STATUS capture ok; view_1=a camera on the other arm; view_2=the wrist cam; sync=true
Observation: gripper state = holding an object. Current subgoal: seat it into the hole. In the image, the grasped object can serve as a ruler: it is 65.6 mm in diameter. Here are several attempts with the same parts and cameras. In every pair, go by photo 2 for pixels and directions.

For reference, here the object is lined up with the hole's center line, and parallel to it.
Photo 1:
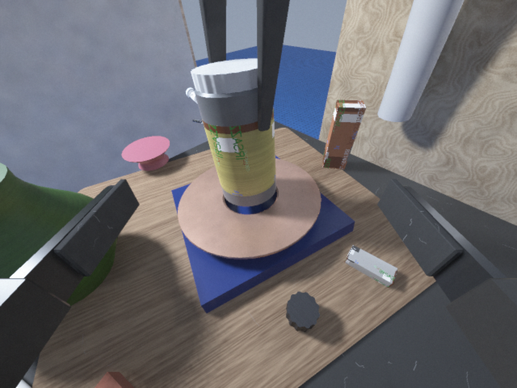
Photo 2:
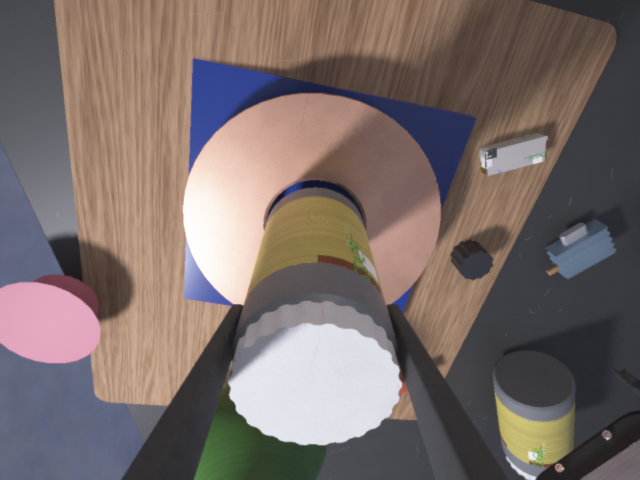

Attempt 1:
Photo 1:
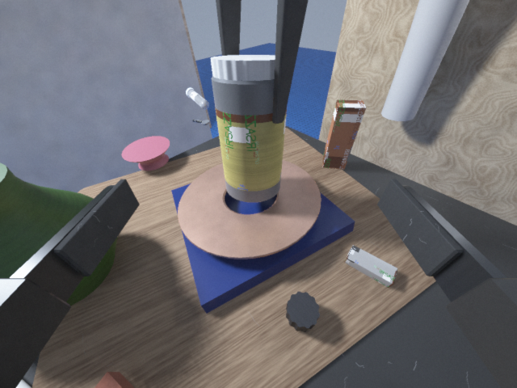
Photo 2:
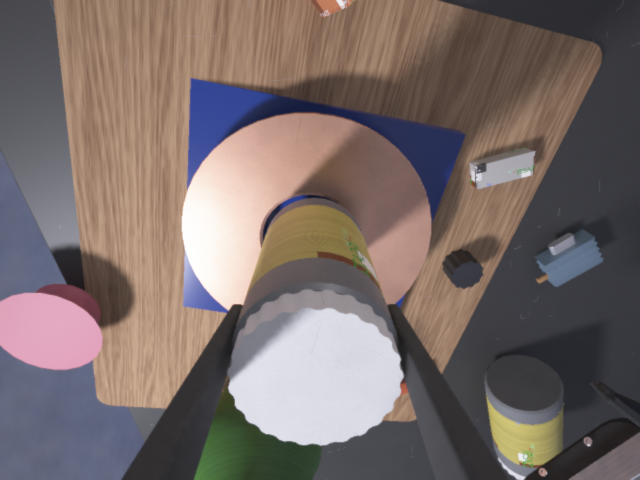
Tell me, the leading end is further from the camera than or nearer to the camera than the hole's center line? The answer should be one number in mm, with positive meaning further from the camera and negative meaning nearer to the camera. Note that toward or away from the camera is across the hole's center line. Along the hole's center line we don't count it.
-3.6

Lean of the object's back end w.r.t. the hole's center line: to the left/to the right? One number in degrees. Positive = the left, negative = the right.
-0.2

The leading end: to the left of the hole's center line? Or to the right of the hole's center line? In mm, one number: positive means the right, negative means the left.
3.3
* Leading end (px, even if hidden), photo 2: (314, 244)
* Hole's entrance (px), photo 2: (309, 239)
